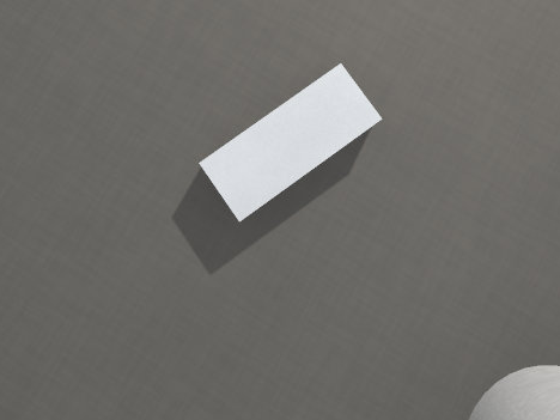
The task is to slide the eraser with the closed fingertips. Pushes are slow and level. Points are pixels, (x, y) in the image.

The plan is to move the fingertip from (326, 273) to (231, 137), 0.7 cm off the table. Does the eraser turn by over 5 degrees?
Yes.
